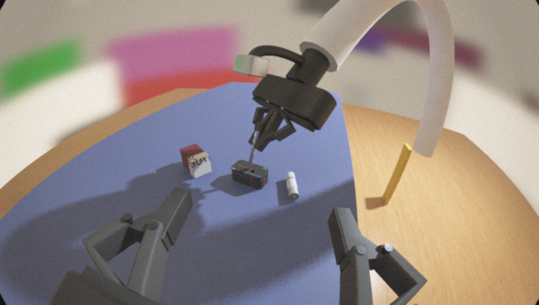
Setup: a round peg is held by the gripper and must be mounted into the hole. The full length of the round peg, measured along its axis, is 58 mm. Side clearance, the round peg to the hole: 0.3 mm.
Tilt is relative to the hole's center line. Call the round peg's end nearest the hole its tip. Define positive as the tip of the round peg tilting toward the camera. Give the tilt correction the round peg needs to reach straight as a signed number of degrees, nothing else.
-5
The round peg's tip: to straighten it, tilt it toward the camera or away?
Away, by 5°.
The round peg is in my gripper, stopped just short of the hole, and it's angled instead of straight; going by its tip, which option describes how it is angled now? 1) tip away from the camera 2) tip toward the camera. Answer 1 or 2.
2
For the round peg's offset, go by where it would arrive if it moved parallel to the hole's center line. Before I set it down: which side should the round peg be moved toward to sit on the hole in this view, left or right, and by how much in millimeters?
Right, 4.5 millimeters
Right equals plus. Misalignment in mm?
-4.5 mm
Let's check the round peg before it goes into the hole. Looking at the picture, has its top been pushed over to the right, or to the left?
Right
